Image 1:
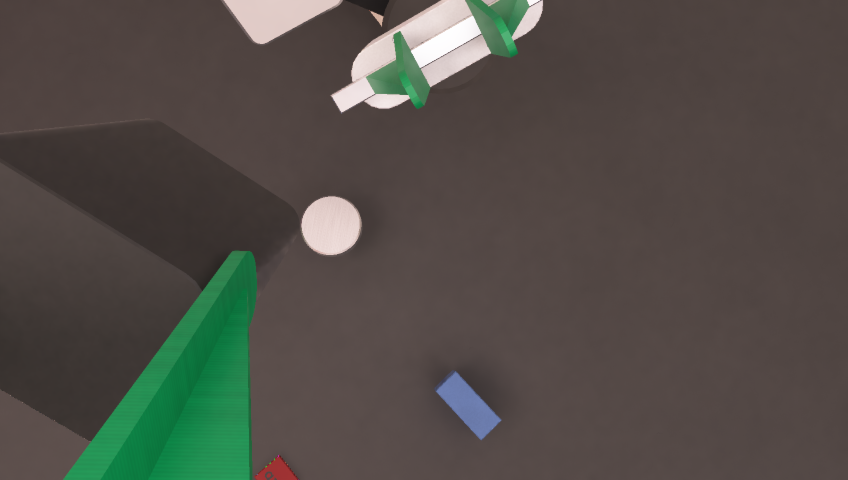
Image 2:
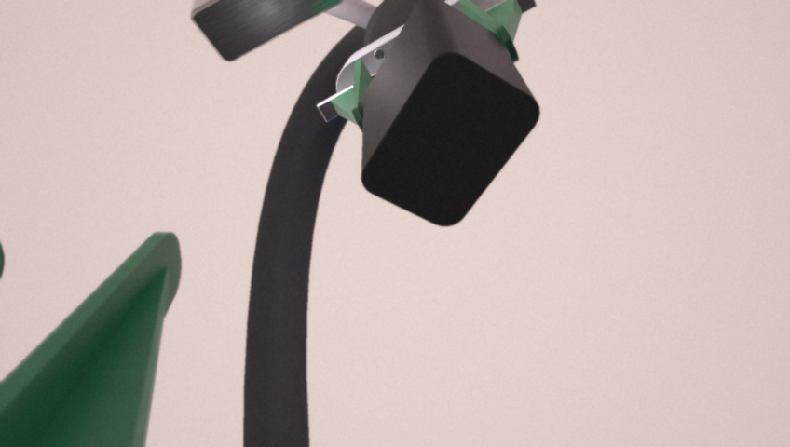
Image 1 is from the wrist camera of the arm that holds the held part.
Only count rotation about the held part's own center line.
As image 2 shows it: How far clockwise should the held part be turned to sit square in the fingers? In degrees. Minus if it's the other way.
31
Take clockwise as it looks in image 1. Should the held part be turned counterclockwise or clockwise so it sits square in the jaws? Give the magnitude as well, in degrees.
Counterclockwise, 31°
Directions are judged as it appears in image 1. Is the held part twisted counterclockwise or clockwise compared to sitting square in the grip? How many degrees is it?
Clockwise, 31°
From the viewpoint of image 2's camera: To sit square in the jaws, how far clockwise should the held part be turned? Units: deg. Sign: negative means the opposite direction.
31
